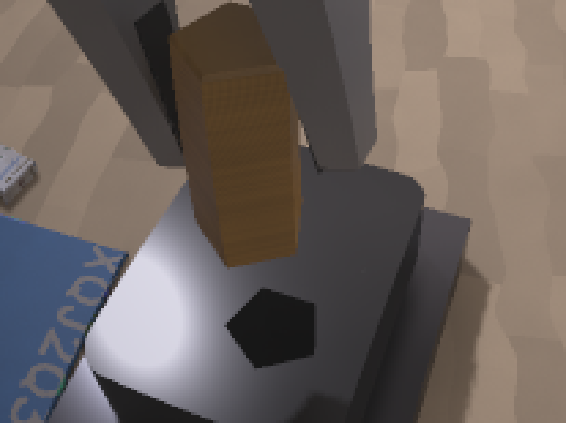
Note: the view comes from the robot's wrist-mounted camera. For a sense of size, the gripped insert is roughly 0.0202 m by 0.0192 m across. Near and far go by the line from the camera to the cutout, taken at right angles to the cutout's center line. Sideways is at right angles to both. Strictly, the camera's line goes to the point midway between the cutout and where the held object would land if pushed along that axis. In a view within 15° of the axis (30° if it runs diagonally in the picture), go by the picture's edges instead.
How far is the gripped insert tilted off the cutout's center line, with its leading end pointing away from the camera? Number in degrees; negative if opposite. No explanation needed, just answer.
0

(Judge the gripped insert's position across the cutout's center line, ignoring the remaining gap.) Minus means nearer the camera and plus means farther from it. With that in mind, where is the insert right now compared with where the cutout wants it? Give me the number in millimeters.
-1 mm

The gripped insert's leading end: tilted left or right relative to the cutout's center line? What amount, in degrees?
0 degrees
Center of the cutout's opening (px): (274, 327)
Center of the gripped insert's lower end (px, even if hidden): (252, 227)
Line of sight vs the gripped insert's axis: 42 degrees
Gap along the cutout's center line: 34 mm
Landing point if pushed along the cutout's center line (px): (268, 333)
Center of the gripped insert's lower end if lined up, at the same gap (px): (260, 221)
